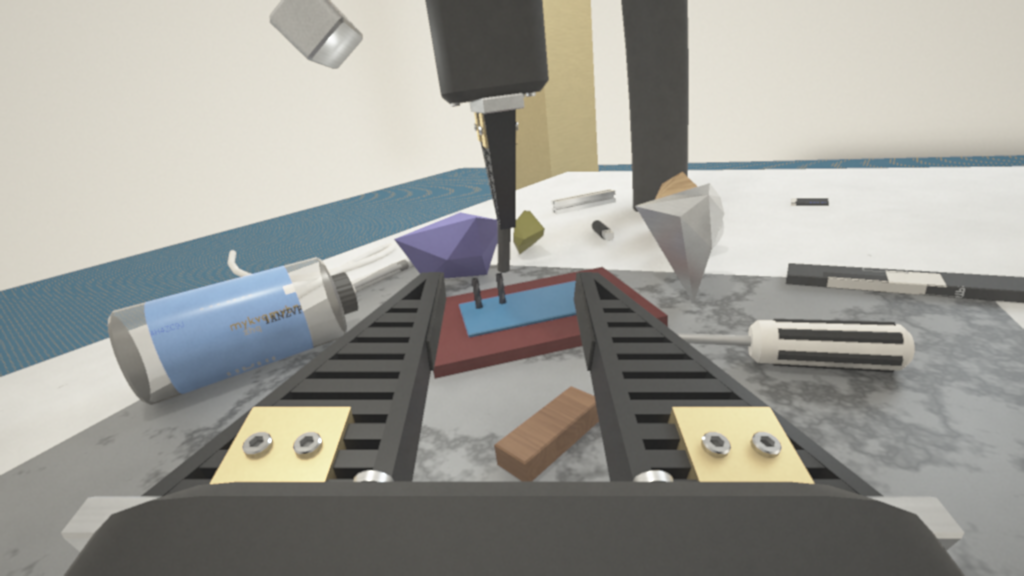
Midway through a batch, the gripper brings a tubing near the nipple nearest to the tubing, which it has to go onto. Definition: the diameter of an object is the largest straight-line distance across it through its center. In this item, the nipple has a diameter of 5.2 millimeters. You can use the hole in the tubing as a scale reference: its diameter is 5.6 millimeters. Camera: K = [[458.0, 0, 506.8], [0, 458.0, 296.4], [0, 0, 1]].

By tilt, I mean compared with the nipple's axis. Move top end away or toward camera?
away
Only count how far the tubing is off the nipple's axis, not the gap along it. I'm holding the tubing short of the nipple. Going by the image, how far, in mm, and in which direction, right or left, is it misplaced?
3.3 mm, right
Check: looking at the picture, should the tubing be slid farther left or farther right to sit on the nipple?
Farther left
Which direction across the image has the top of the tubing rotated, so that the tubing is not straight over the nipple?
Right
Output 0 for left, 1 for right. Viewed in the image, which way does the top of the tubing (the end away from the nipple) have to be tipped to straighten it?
0
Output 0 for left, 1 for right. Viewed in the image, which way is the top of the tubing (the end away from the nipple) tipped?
1
